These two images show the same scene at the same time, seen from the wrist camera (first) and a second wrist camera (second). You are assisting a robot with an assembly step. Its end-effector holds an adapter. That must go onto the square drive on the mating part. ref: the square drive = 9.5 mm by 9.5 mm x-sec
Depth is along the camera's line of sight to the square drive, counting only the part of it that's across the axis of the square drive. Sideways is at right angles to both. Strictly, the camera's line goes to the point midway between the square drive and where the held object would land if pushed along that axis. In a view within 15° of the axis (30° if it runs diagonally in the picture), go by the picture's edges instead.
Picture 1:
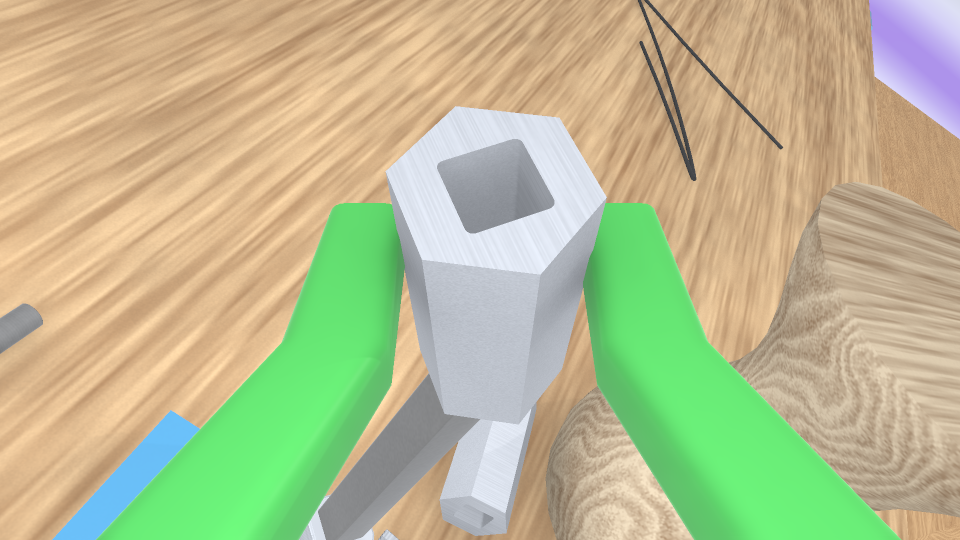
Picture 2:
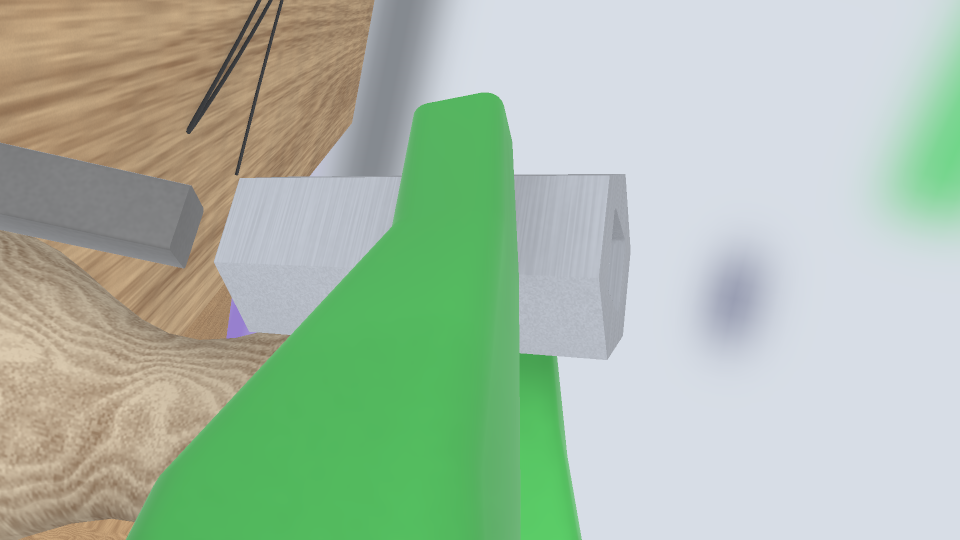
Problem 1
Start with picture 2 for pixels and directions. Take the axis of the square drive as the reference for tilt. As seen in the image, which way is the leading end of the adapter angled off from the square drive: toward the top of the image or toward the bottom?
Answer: bottom
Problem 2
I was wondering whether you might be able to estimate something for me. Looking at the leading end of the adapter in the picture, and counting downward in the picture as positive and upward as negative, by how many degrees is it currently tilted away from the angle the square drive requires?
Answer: +8.7°
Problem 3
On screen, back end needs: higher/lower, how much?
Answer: Lower, 8.7°
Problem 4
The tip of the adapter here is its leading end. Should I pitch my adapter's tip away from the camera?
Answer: No.
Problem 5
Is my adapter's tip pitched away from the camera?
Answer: Yes.
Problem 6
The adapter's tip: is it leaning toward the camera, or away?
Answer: away
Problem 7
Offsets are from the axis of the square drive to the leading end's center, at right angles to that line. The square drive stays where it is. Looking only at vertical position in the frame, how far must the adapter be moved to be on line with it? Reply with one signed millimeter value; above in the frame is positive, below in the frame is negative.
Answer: +0.7 mm
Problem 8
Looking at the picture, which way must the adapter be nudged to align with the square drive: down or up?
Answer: Up
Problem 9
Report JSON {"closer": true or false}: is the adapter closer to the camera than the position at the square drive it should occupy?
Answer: {"closer": true}
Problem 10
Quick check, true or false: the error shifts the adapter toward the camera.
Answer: True
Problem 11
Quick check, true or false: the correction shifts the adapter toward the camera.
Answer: False
